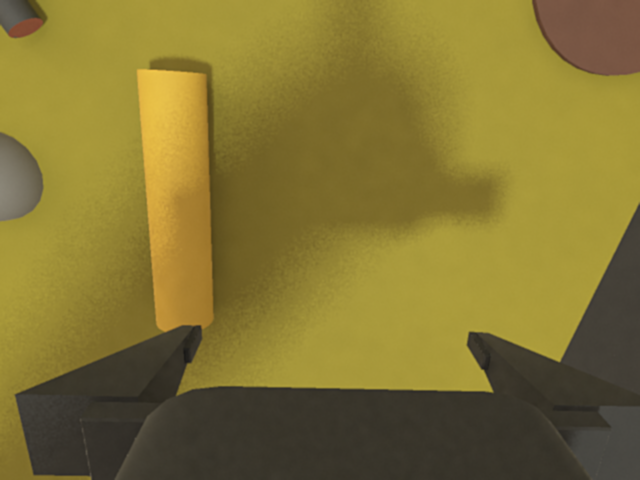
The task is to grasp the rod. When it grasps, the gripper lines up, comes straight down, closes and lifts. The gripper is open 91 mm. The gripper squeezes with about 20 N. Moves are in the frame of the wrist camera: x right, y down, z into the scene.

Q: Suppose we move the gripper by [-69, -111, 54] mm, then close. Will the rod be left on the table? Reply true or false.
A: false
